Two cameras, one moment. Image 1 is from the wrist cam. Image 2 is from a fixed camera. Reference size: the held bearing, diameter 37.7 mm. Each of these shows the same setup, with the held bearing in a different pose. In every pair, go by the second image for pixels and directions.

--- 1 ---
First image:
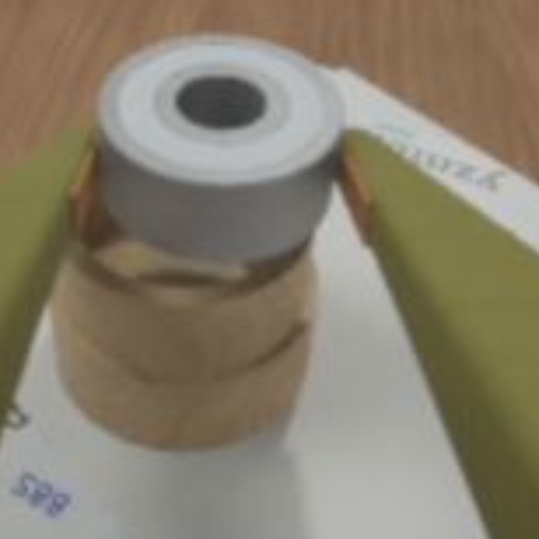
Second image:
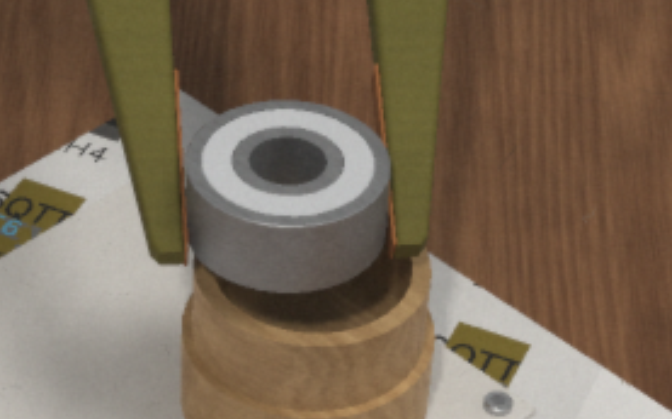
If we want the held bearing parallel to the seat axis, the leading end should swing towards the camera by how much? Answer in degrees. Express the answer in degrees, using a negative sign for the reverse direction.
-1.3

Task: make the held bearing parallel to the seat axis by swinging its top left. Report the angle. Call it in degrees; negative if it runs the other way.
-0.5

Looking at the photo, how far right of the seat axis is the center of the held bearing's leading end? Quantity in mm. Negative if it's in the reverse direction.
-6

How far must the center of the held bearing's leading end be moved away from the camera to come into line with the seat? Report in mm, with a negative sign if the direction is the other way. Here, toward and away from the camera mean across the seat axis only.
-1

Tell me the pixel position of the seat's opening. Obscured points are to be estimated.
[312, 264]

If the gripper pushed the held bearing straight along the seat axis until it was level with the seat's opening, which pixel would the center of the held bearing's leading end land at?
[283, 257]

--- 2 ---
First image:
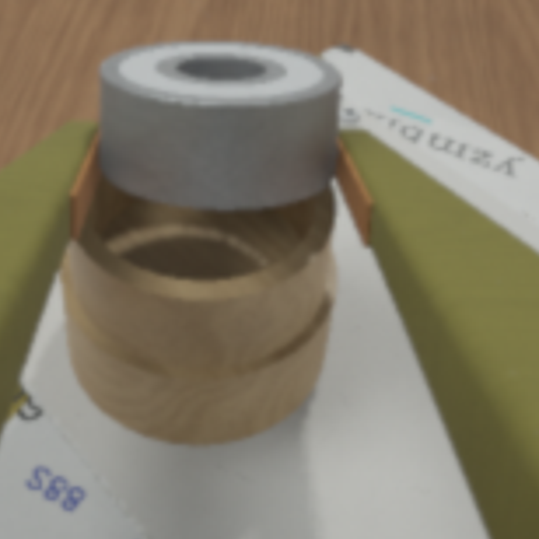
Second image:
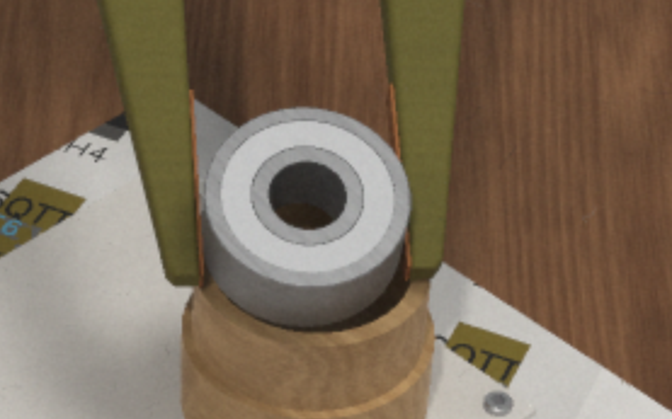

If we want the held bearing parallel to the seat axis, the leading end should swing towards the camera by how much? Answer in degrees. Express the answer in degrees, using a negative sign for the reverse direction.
20.3

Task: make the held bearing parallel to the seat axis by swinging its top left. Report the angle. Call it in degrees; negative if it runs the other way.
2.9

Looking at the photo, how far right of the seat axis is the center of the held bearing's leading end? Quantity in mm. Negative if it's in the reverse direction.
-2

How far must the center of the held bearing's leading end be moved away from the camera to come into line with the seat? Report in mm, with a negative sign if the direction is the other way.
0

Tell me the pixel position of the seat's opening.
[312, 264]

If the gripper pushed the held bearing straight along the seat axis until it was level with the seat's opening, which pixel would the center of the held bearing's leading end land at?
[299, 264]

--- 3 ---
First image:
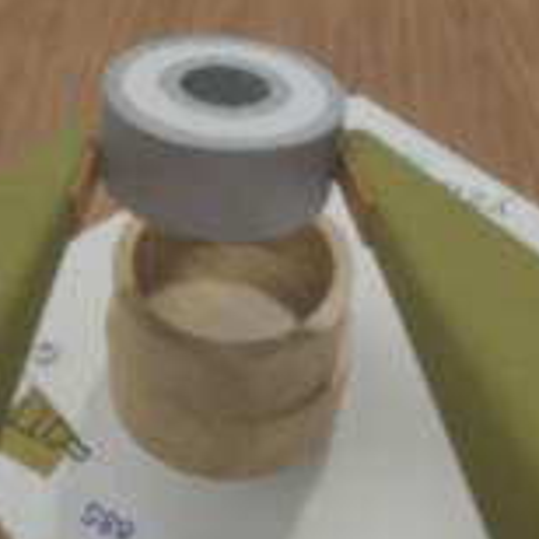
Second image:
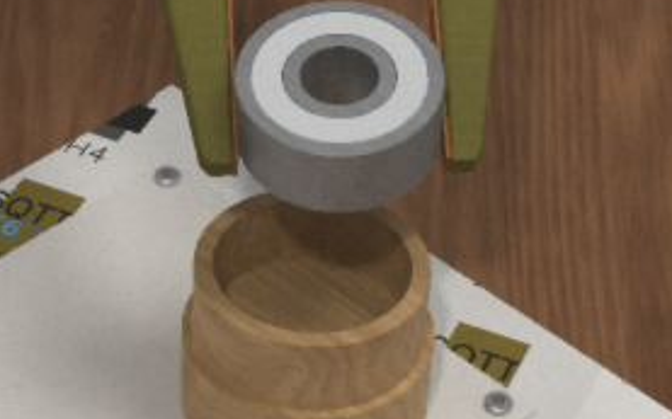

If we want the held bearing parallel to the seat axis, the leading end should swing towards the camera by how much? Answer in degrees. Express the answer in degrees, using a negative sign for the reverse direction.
10.3

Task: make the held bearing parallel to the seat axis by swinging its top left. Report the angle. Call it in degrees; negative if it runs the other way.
-2.0

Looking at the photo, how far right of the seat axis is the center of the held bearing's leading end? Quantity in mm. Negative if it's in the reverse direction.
3

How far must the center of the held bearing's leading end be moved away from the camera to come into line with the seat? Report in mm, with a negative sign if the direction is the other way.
-6

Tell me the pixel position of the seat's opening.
[312, 264]

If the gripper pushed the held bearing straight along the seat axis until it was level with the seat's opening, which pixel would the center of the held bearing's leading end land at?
[330, 243]

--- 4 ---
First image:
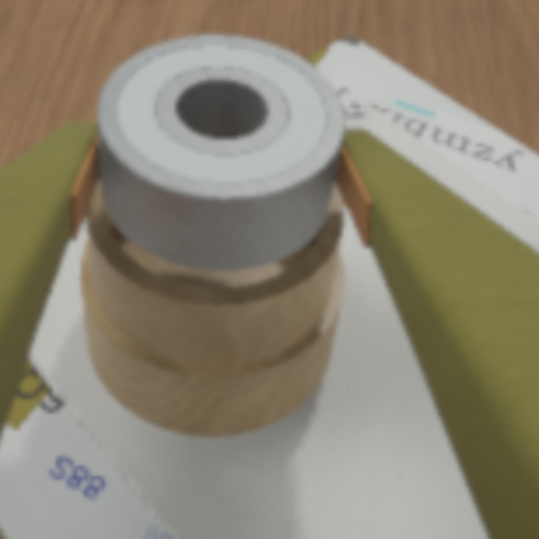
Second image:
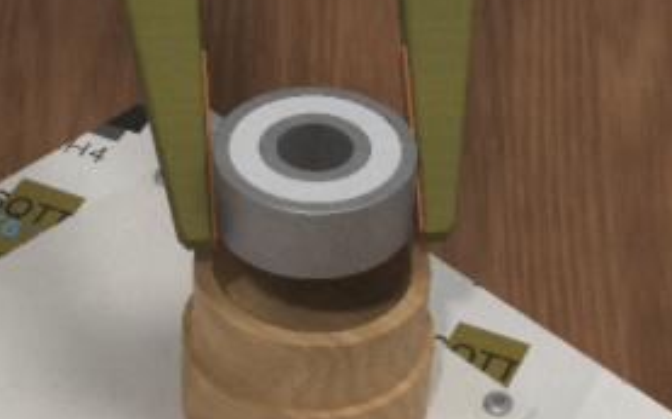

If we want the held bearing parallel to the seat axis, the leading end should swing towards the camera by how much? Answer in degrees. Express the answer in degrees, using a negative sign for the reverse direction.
-0.8

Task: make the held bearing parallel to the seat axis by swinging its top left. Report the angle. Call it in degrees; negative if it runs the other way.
-1.3

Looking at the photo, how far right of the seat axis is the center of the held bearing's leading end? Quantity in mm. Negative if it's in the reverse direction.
-1

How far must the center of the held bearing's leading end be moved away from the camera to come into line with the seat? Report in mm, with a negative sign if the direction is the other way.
-4

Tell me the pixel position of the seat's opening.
[312, 264]

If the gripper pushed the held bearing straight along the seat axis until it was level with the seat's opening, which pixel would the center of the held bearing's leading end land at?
[310, 249]

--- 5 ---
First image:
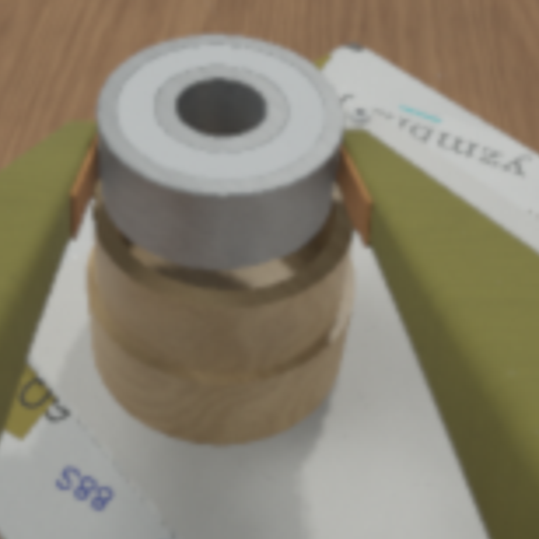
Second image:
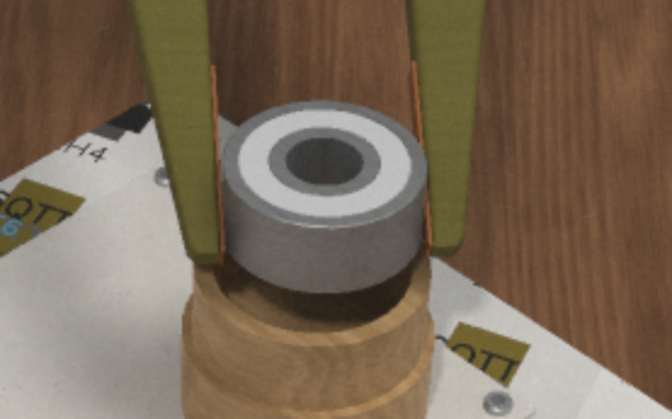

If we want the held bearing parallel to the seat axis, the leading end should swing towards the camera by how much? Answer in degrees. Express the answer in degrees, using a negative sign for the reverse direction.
-1.1

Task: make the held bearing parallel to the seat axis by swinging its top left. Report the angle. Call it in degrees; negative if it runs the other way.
-0.6

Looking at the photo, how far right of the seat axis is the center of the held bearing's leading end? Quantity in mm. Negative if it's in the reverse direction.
1

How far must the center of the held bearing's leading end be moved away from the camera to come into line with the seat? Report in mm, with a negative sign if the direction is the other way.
-2

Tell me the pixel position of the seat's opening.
[312, 264]

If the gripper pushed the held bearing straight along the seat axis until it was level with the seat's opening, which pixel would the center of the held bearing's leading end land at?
[319, 256]

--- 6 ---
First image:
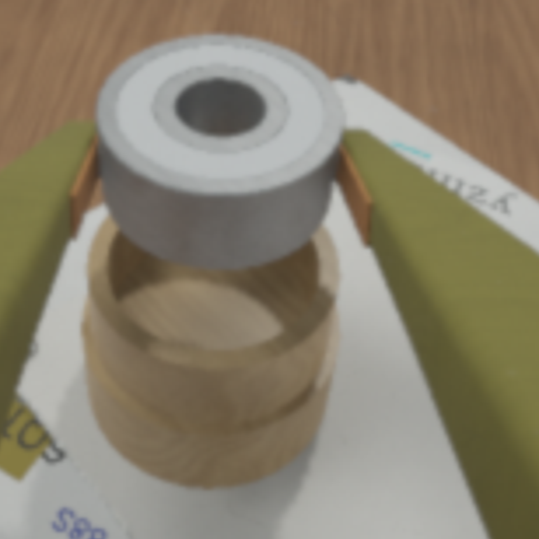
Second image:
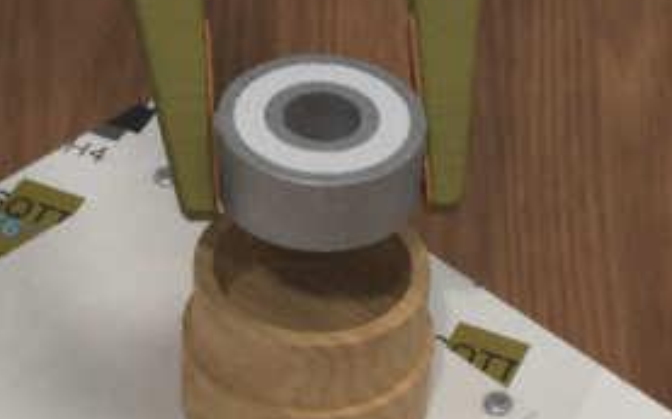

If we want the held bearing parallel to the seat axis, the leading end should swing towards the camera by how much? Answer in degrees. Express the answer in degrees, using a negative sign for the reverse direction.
0.0

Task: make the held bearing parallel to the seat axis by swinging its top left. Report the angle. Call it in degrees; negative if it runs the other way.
0.0

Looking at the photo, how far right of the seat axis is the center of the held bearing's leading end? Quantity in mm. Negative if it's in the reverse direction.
0

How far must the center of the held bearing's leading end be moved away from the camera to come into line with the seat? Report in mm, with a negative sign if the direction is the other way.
0

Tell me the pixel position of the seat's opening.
[312, 264]

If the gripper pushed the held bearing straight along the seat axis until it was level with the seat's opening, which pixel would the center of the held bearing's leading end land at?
[312, 264]
